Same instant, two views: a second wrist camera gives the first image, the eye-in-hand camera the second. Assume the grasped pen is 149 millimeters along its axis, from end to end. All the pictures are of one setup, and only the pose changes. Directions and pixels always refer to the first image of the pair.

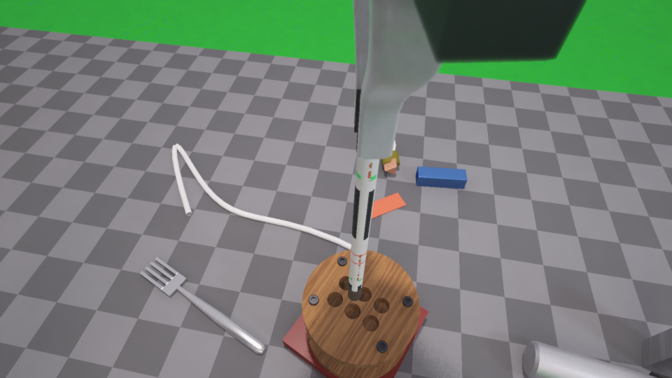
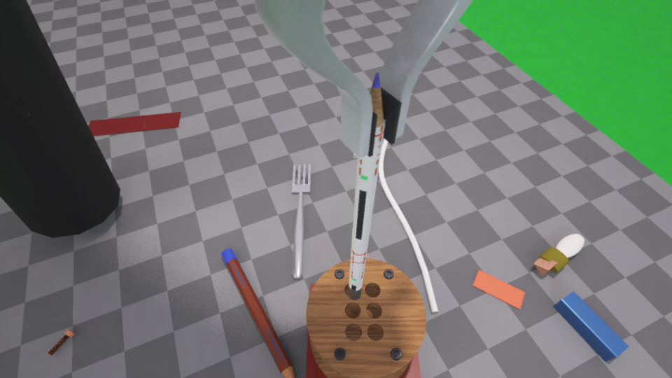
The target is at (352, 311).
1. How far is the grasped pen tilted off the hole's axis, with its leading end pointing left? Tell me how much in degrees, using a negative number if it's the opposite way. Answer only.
0

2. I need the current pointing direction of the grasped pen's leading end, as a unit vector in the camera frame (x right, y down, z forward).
[0.00, 0.62, 0.79]

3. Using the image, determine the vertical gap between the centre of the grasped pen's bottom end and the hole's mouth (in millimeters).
25.9 mm

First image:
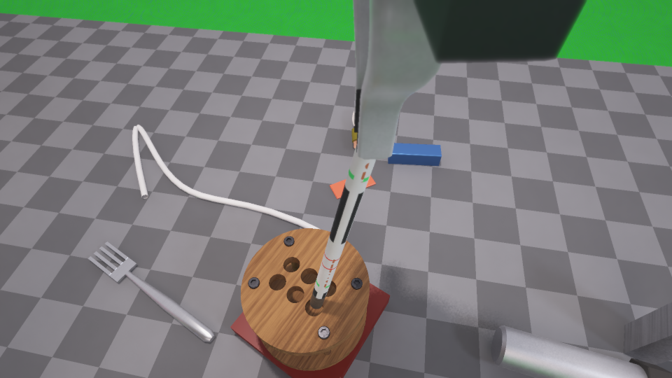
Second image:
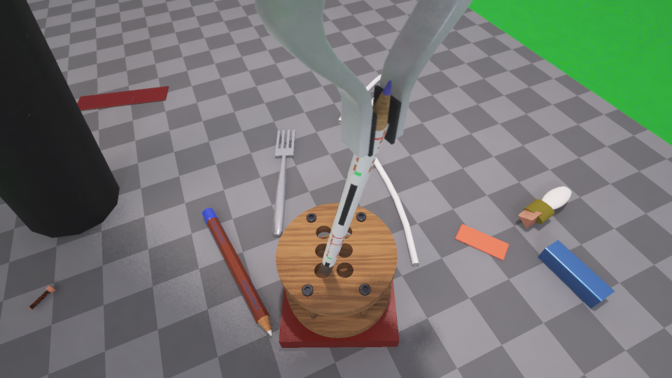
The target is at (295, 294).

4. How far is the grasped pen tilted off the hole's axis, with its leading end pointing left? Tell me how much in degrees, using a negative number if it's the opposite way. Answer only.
12

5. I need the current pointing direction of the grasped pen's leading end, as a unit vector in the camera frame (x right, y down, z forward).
[-0.18, 0.64, 0.75]

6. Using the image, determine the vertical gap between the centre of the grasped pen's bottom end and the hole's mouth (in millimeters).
1.3 mm

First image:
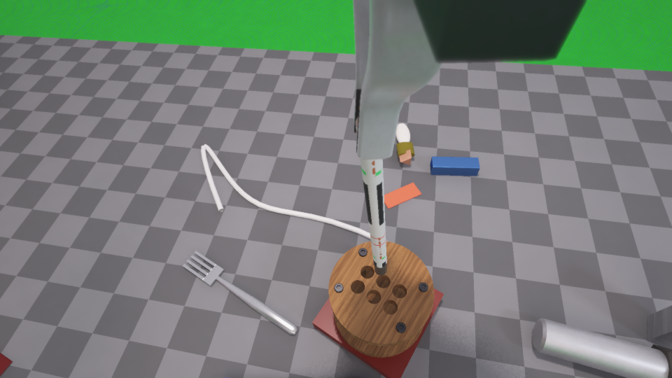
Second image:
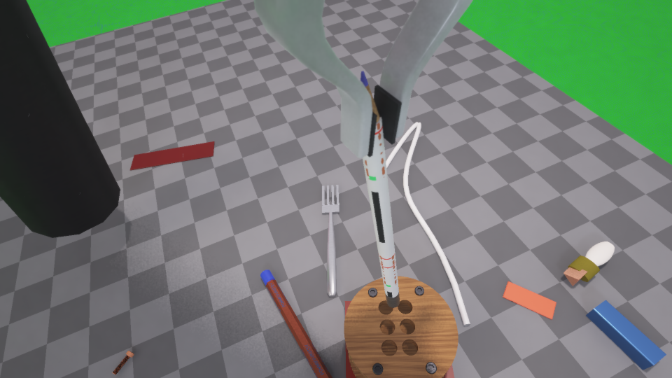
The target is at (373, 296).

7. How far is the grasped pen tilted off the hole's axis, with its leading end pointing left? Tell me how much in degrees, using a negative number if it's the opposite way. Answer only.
-3

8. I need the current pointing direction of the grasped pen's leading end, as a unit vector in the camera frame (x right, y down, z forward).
[0.13, 0.51, 0.85]

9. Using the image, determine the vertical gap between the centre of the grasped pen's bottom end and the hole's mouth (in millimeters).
50.1 mm
